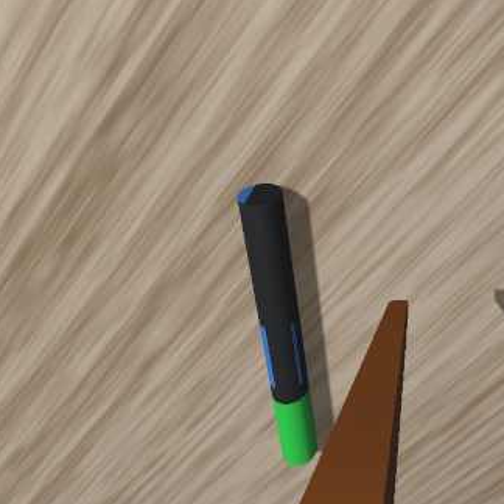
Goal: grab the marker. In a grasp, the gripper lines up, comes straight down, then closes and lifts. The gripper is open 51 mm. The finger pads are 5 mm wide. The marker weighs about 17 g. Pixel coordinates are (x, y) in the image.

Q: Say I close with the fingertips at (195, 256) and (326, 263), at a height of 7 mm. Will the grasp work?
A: Yes.
